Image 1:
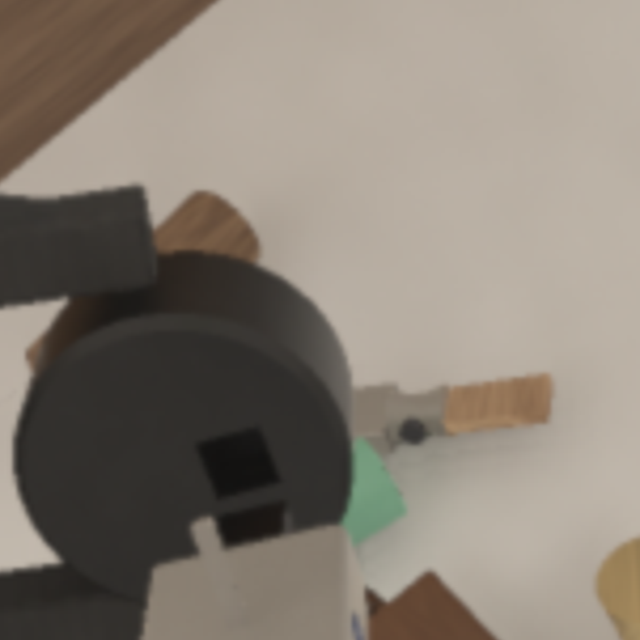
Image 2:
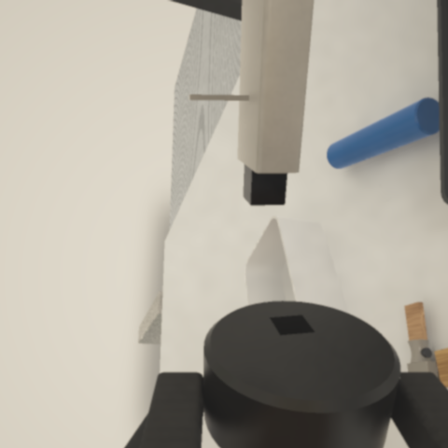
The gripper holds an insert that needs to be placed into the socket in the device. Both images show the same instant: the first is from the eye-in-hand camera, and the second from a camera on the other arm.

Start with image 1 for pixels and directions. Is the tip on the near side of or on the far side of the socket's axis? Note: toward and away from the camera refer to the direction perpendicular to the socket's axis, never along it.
Near side
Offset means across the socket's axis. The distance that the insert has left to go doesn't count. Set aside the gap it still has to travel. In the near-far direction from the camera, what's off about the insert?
It's too near the camera.
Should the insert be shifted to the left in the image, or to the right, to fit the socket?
It should be shifted to the left.
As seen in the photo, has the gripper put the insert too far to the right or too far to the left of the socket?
It has put it too far to the right.
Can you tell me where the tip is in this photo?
(261, 535)
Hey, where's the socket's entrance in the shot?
(238, 463)
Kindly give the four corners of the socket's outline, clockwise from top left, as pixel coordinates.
(194, 443), (259, 425), (281, 482), (217, 500)
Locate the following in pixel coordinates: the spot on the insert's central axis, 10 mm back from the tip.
(257, 603)
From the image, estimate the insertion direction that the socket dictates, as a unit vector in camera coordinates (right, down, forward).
[0.06, -0.36, 0.93]
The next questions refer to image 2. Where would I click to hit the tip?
(263, 201)
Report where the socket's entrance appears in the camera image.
(291, 324)
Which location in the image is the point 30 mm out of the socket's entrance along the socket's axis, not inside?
(306, 170)
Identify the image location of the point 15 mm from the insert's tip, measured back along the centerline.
(268, 114)
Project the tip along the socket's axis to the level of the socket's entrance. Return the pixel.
(257, 313)
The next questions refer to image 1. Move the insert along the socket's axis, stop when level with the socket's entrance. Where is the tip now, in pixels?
(270, 403)
